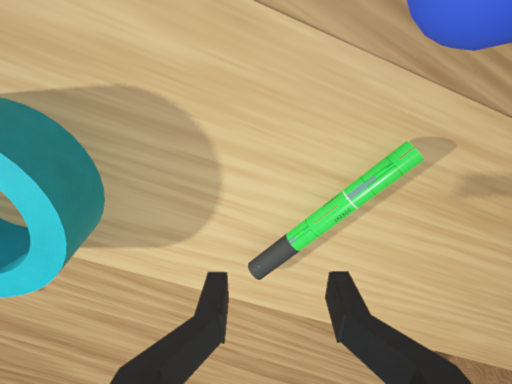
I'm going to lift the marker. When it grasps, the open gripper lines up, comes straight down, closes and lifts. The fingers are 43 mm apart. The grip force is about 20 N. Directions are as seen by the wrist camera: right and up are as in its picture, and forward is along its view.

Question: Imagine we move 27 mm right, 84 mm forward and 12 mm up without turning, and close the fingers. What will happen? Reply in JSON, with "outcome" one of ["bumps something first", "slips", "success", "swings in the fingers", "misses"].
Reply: {"outcome": "success"}

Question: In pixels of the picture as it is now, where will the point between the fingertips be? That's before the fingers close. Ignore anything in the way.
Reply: (306, 231)

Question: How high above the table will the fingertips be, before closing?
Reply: 6 mm
